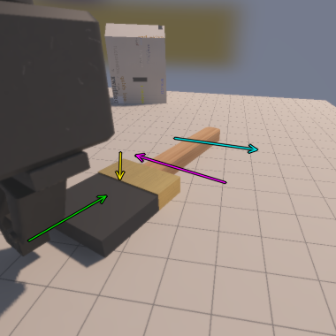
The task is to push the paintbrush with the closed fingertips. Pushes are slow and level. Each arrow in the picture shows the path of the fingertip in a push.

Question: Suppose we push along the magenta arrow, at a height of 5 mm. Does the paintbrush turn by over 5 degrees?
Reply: Yes.
